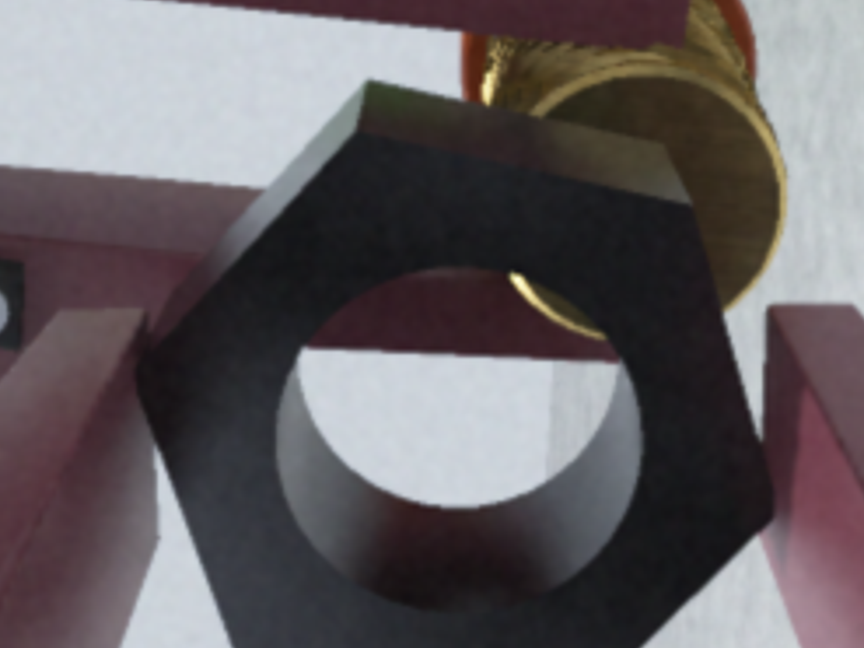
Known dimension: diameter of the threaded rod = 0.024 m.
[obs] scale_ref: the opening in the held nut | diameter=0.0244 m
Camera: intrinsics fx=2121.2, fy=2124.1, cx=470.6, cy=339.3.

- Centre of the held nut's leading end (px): (458, 355)
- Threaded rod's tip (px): (640, 209)
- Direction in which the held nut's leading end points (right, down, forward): [-0.01, -0.28, 0.96]
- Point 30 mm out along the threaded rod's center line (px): (677, 372)
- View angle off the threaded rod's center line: 21.0°
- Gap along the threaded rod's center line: 0.78 cm
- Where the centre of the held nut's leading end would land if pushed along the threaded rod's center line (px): (458, 315)
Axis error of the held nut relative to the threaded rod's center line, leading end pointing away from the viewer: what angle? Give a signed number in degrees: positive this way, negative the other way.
+7.4
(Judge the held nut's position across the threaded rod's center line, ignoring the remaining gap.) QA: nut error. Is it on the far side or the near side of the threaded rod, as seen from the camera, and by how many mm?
Far side, 7.1 mm
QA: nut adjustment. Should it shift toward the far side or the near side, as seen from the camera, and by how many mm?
Near side, 7.1 mm
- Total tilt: 7.5°
